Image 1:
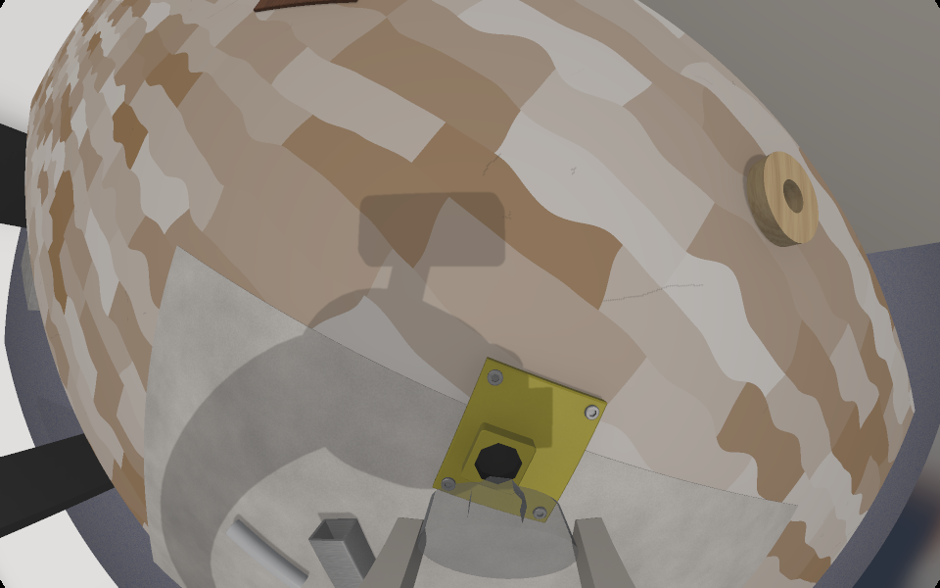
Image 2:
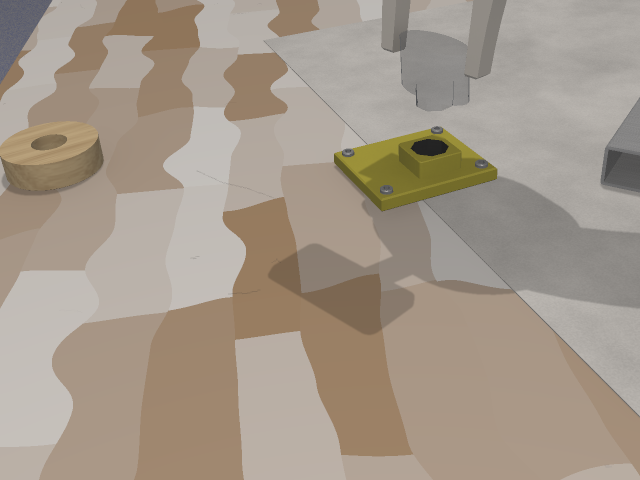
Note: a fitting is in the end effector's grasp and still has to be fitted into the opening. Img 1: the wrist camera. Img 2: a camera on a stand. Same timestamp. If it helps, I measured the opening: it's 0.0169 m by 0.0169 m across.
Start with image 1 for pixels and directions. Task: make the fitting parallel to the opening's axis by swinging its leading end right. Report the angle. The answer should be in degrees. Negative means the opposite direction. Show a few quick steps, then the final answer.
Leading end at (496, 498)
20 mm back along its center line: (498, 532)
If it were straight, that would be at (497, 535)
The difference has a component of 1.1 px right
At about 3.74 px/mm, that's 1.1 / 3.74 = 0.3 mm
Its tail end leans asin(0.3 / 20) = 1° that way, so its leading end points left
Final answer: 1
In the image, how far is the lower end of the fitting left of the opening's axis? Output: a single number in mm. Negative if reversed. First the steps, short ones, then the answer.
Leading end at (496, 498), opening at (498, 464)
Gap along the axis ≈ 22.3 mm
Pushed straight in, it lands at (494, 468)
Its miss has a component of 3.7 px left
Scale that way ≈ 2.64 px/mm
Offset = 3.7 / 2.64 = 1.4 mm
Final answer: 1.4
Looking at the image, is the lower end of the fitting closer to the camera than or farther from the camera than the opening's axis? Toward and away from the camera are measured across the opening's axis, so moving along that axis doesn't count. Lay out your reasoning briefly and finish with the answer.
Image 1: leading end at (496, 498), opening at (498, 464)
Image 2: leading end at (434, 103), opening at (429, 147)
Let g be the gap along the axis, d the offset away from image 1's camera, and s the offset to the right in image 1
s ≈ -1.4 mm
In image 1 it looks 11.5 mm out along the axis: 0.45 g + 0.89 d + 0.01 s = 11.5
In image 2 it looks 20.1 mm out along the axis: 0.89 g + 0.38 d + 0.26 s = 20.1
Solving: g = 22.3 mm, d = 1.7 mm
Final answer: Farther
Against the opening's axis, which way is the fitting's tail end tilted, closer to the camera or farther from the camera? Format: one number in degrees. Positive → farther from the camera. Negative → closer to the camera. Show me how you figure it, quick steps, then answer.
If it were straight, the fitting would be seen about 32° from end-on
It's seen about 30° from end-on
Its tail end leans 32 - 30 = 2° closer to the camera, so its leading end points farther from the camera
Final answer: -2
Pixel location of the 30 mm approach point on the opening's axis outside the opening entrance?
(501, 506)
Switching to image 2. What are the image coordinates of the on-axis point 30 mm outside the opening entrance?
(430, 88)
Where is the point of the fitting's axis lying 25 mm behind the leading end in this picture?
(433, 52)
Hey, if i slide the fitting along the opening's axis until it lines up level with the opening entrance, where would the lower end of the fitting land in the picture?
(434, 146)
